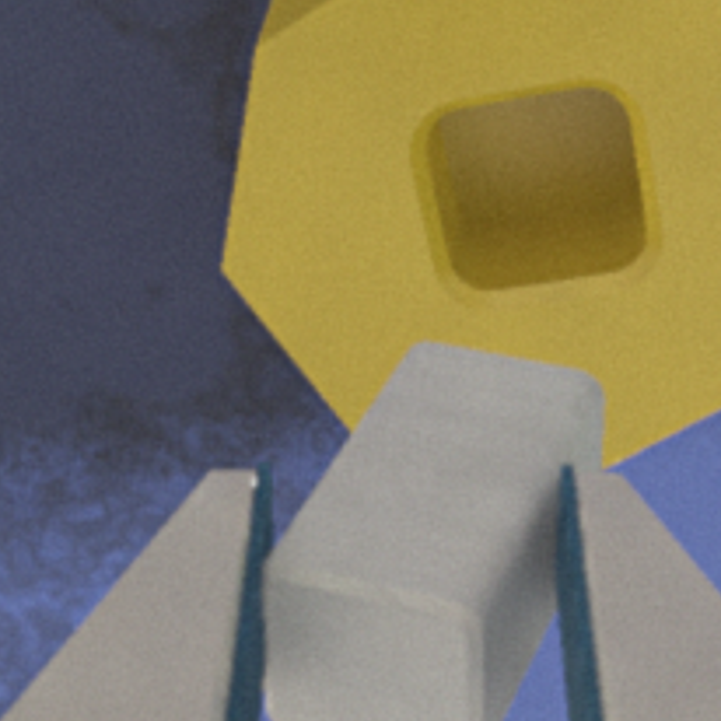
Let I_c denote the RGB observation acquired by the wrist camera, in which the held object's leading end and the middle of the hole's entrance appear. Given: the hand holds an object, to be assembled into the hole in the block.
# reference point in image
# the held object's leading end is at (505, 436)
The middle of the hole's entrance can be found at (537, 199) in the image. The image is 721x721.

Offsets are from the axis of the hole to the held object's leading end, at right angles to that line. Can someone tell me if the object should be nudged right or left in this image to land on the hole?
It should be nudged right.
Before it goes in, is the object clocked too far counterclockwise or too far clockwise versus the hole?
clockwise
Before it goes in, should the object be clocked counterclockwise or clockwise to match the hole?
counterclockwise
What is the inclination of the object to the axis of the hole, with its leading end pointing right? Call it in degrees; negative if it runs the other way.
17
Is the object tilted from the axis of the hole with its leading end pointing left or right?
right
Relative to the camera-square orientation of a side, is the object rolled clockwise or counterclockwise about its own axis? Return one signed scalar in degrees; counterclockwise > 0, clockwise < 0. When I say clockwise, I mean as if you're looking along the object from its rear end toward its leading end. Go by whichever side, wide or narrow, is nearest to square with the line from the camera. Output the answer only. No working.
23
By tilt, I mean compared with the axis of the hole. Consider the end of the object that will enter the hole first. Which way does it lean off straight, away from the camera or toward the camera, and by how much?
Toward the camera, 3°
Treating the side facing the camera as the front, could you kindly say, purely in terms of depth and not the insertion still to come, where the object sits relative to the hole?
In front of it
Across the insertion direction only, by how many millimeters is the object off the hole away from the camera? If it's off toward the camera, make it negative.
-1.3 mm
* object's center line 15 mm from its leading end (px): (438, 553)
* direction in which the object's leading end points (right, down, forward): [0.35, -0.57, 0.75]
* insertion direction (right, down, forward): [0.06, -0.56, 0.83]
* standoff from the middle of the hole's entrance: 44.3 mm
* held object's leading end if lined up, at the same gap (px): (533, 451)
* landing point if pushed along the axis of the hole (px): (514, 185)
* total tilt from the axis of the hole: 17°
